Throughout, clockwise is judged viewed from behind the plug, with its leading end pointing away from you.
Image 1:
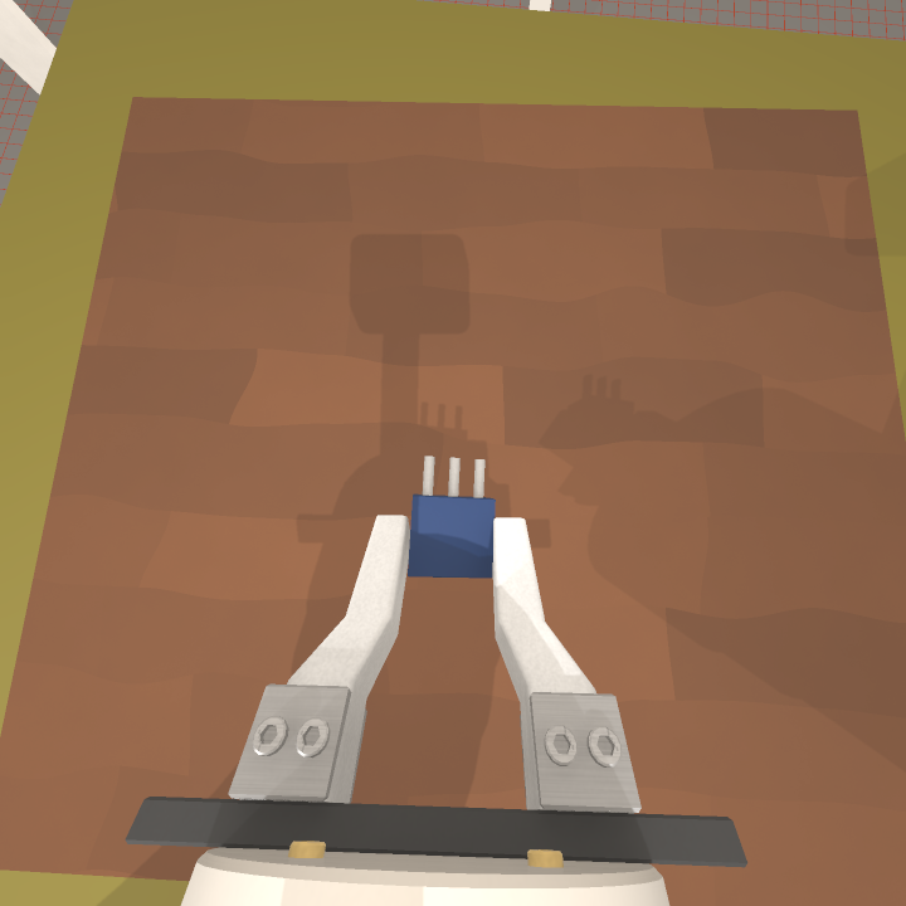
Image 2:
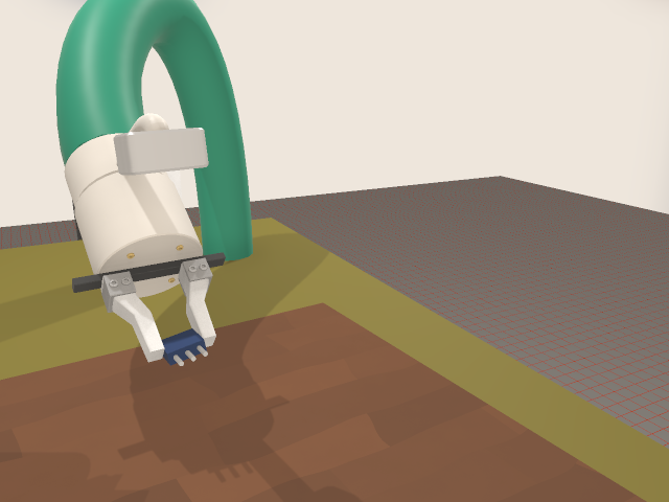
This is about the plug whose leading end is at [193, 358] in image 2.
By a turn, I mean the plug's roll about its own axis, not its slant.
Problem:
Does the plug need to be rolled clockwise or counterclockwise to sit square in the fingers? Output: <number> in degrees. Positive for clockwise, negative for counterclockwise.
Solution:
-8.6

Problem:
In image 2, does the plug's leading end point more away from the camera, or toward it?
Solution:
Toward

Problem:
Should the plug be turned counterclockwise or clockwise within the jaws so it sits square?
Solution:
Counterclockwise
